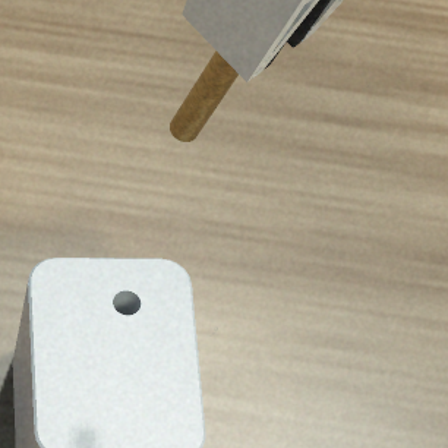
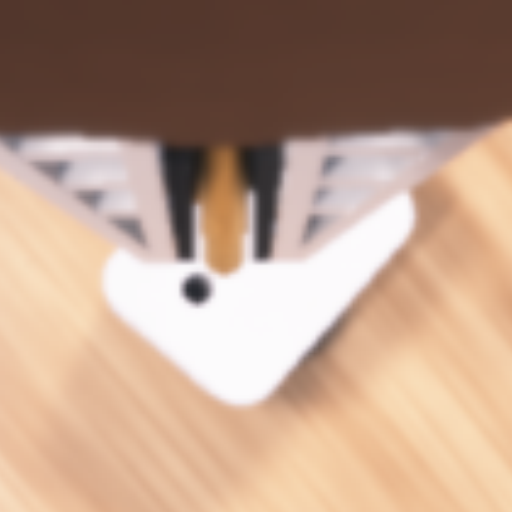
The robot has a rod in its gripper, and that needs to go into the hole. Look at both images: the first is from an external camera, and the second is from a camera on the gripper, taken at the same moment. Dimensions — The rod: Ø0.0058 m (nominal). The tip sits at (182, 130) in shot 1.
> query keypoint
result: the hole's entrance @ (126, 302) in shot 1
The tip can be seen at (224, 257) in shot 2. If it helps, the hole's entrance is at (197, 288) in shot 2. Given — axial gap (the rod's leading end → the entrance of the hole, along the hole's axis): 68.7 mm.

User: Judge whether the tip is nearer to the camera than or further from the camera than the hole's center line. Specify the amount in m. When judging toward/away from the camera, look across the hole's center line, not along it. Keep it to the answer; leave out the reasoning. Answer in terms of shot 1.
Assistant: nearer, 0.0006 m
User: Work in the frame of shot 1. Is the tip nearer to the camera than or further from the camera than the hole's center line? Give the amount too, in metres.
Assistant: nearer, 0.0006 m
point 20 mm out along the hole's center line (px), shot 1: (141, 258)
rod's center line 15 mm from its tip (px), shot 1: (210, 87)
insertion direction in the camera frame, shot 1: [-0.02, 0.41, 0.91]
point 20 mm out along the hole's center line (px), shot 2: (202, 282)
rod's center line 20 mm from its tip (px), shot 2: (224, 219)
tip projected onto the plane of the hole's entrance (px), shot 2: (200, 286)
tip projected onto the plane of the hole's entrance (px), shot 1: (126, 305)
